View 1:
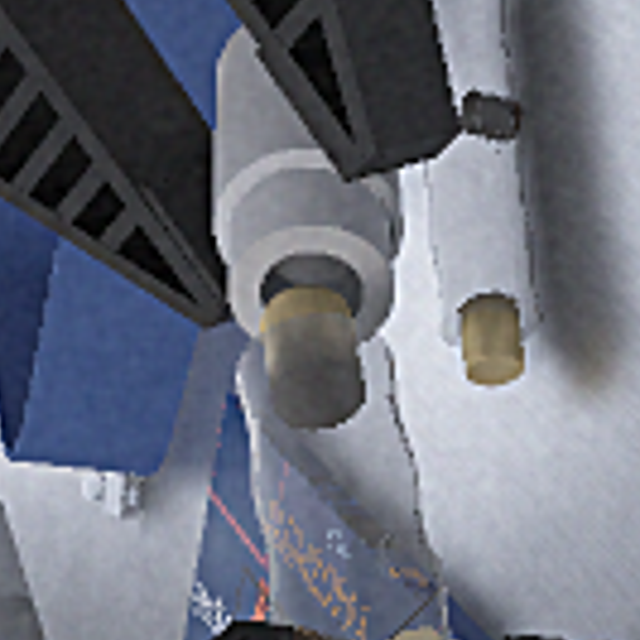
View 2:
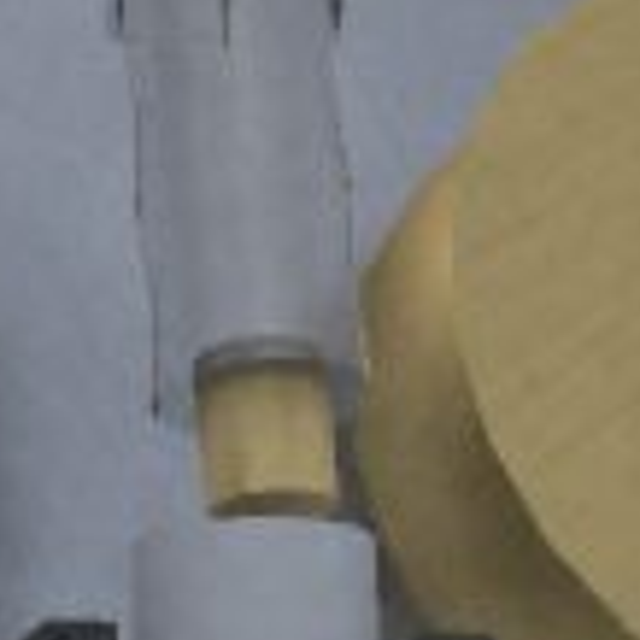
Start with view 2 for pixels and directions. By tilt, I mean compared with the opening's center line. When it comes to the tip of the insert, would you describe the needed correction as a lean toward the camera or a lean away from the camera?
Away
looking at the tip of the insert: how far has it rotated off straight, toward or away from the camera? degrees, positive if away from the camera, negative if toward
-5°
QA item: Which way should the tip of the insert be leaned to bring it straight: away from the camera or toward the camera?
The tip should be leaned 5° away from the camera.
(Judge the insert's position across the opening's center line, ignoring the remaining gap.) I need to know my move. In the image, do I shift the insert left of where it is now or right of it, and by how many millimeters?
Left of it, 1.5 mm
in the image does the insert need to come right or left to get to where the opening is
left
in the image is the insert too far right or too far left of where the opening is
too far right
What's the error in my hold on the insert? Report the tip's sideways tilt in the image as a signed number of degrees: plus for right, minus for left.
3°
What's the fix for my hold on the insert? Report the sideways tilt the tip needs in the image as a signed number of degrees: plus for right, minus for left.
-3°
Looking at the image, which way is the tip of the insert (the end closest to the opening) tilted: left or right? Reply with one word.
right
